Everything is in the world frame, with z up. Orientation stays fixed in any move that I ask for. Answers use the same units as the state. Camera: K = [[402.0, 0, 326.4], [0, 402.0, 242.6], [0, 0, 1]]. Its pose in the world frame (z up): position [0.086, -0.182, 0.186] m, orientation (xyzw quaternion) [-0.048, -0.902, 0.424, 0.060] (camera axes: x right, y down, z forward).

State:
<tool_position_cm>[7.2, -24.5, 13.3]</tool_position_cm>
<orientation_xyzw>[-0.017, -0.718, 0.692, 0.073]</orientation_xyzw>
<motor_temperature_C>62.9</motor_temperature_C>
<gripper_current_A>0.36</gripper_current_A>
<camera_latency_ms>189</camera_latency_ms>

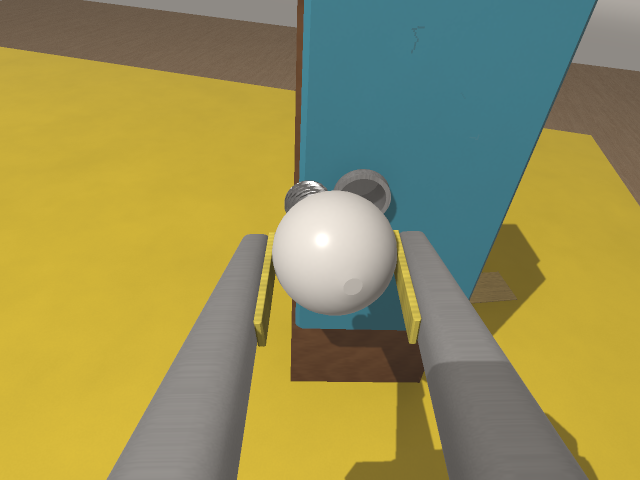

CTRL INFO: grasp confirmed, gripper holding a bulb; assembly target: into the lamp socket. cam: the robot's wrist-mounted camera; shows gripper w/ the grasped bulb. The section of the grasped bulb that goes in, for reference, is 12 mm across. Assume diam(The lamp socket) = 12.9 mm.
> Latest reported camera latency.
189 ms
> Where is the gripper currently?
[7.2, -24.5, 13.3]
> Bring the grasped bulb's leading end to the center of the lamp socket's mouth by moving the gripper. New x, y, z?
[5.6, -24.9, 13.0]
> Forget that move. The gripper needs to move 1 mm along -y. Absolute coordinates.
[7.2, -24.6, 13.3]
